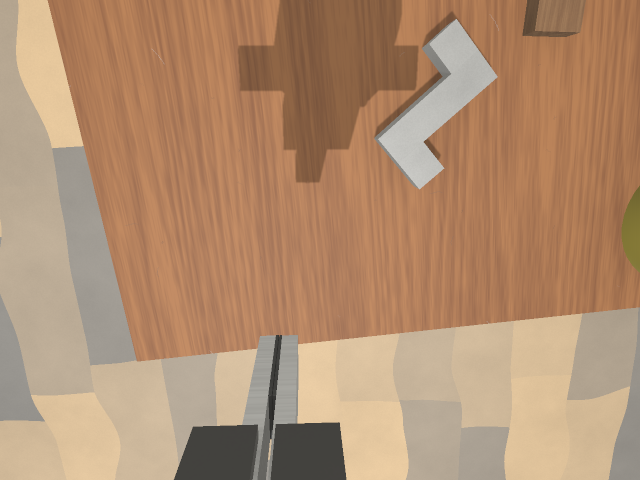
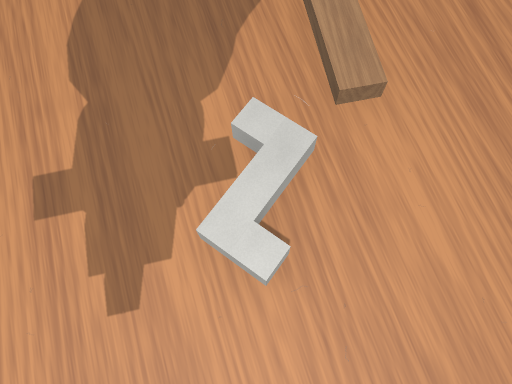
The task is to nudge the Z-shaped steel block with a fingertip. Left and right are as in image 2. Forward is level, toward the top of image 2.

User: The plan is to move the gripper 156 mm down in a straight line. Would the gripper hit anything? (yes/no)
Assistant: yes
